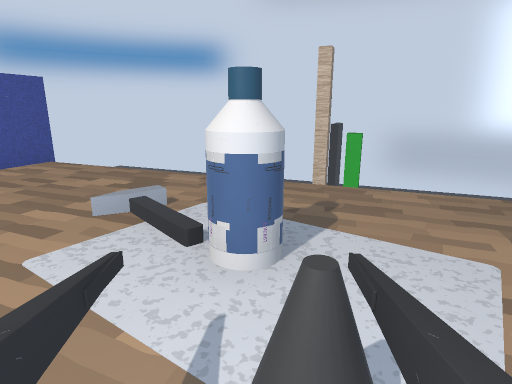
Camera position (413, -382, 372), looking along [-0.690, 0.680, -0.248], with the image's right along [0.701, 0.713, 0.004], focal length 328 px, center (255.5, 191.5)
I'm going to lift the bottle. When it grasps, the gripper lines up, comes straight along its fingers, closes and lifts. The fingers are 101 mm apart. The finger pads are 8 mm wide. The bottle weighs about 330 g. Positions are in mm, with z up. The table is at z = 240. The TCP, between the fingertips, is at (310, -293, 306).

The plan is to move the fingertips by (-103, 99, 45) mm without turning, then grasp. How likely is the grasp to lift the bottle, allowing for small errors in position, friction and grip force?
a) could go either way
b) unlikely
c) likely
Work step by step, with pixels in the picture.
Open fingertips: (182, 133) and (303, 133)
Their height above the table: 111 mm
Way in: clear.
The fingers overlap it by 28 mm from their tips.
Width at the pads: 65 mm
Once gripped, the pads press on it about 15° from head-on.
Weight: about 330 g
Center of mass: (245, 184)
The pads can hold that.
Answer: c
